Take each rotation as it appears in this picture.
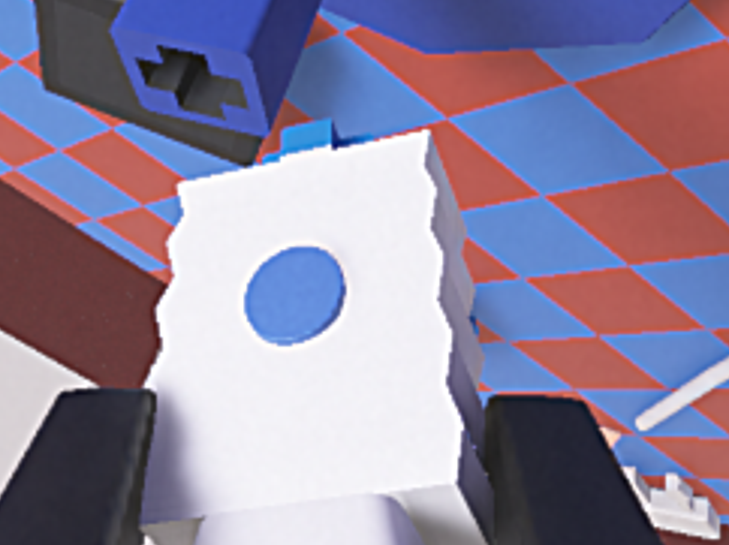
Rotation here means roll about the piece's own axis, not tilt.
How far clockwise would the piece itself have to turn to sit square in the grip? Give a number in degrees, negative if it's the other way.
18
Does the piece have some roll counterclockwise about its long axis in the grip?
yes
